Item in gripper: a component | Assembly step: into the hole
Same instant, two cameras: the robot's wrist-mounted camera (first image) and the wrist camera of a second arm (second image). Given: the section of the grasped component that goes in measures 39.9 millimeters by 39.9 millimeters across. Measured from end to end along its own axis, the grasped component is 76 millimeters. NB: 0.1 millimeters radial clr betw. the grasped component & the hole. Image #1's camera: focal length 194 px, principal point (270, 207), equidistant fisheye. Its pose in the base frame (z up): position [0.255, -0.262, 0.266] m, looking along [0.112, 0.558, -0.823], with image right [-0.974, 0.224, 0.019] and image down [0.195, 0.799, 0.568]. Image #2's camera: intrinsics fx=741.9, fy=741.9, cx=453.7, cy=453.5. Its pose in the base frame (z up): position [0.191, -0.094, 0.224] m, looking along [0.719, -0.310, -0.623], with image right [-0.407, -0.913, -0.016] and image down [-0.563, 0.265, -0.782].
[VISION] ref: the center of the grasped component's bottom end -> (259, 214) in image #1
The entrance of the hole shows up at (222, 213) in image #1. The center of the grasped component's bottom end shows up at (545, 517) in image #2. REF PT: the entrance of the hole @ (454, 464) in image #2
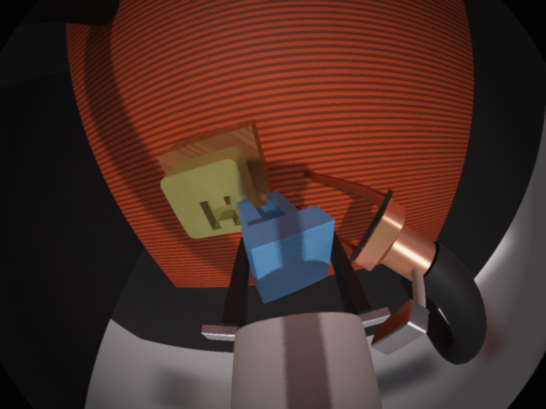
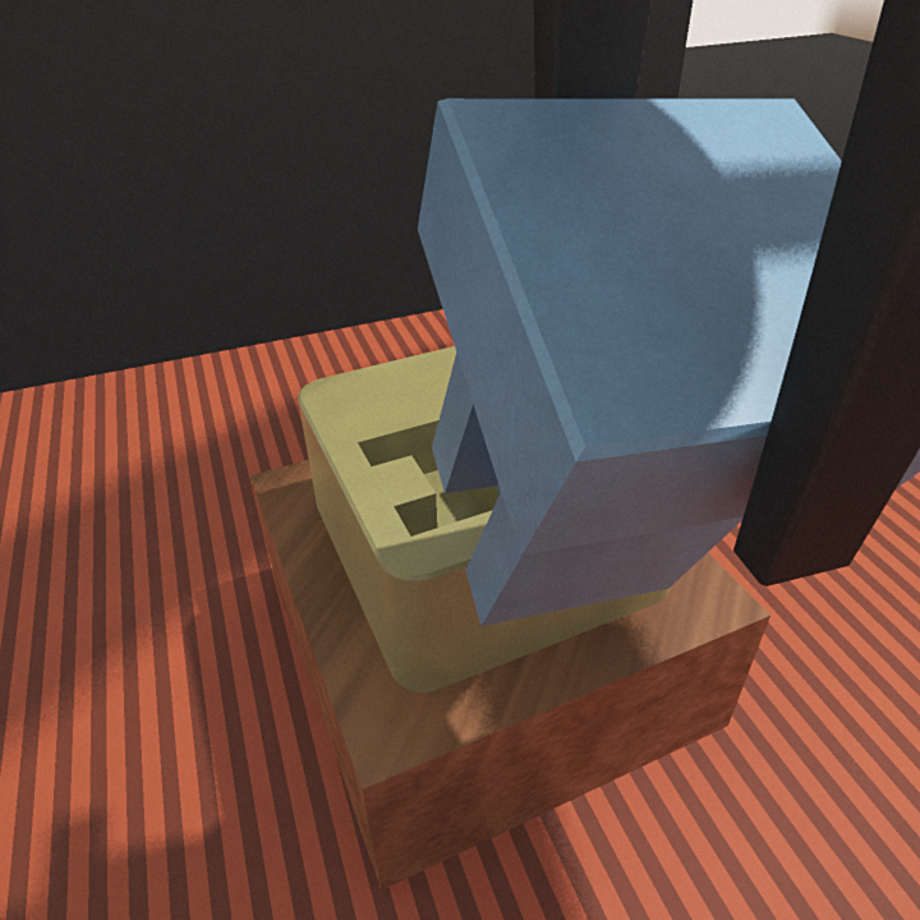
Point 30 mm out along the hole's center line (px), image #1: (217, 232)
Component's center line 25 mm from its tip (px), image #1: (269, 227)
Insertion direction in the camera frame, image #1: [-0.02, -0.57, 0.82]
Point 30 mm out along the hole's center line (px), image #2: (451, 367)
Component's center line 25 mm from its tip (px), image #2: (582, 454)
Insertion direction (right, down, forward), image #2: [0.02, 0.78, 0.62]
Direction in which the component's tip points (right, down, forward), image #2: [-0.16, 0.52, 0.84]
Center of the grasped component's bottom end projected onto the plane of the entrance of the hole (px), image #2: (541, 573)
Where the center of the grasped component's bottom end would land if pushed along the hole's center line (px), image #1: (260, 204)
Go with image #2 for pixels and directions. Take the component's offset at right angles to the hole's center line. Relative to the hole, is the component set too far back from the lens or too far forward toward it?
Too far forward toward the lens, 37 mm.
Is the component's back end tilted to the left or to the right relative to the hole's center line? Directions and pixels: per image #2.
Right
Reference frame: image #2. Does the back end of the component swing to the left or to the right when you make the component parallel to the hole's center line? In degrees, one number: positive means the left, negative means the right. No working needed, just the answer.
+11
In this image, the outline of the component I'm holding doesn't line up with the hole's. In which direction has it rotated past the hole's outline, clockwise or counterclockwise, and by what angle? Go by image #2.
Clockwise, 8°.
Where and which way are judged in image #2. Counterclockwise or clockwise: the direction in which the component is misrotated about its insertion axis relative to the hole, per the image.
clockwise
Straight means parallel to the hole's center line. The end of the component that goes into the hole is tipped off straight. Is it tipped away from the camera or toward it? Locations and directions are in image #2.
away
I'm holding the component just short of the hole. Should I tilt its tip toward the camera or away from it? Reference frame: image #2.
Toward the camera.
